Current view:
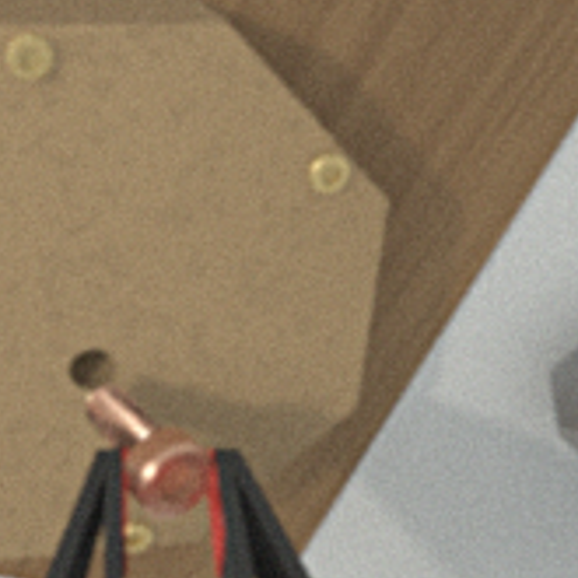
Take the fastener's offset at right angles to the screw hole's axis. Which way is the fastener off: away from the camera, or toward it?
away

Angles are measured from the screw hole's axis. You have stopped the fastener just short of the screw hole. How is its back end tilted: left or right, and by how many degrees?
Right, 18°

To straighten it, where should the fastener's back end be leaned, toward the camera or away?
It should be leaned away from the camera.

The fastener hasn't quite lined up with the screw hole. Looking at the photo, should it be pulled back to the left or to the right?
It should be pulled back to the left.

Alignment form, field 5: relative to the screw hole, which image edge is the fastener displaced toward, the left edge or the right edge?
Right edge
